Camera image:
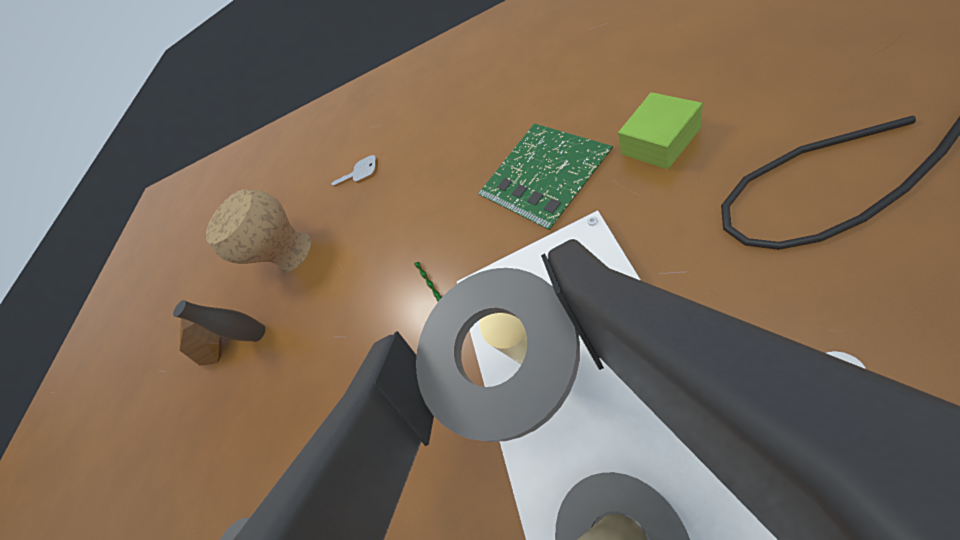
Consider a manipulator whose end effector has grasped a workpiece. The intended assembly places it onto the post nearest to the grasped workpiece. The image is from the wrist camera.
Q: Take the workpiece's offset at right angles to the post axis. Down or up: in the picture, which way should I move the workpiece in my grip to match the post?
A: up
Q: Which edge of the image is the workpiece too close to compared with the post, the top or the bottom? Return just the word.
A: bottom
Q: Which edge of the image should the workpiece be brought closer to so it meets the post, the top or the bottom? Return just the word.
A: top
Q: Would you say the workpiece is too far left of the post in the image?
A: No
